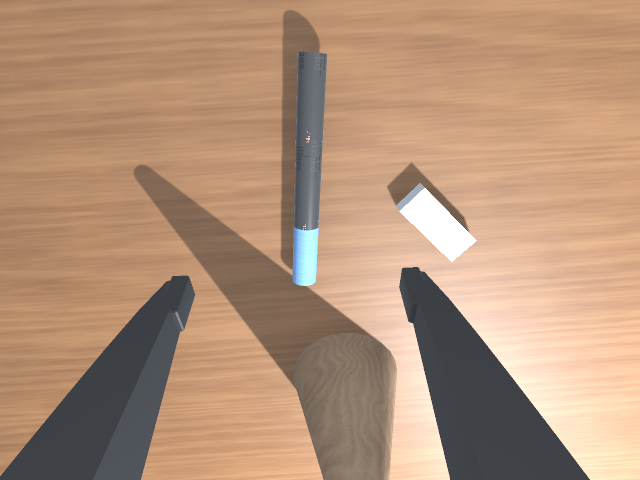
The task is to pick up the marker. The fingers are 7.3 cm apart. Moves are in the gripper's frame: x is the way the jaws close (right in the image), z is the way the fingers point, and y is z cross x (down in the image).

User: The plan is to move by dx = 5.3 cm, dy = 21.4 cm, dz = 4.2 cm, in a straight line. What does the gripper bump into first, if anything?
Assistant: The cone

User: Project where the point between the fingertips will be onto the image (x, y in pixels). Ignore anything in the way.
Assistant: (381, 432)

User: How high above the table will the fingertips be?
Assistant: 2.3 cm

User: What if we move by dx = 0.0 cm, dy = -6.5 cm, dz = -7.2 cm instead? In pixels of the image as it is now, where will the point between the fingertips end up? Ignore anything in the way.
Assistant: (237, 323)

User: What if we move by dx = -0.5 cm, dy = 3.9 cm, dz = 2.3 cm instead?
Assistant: (292, 305)

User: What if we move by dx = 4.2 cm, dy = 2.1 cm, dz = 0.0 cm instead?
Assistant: (409, 315)

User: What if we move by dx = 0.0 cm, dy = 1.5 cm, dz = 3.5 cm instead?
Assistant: (300, 249)

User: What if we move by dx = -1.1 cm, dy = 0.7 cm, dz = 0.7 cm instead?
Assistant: (268, 284)

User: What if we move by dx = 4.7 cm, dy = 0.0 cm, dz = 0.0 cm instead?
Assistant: (428, 276)

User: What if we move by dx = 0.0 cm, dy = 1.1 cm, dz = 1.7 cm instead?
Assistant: (299, 271)

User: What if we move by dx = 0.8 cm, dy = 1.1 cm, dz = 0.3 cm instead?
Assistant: (320, 294)
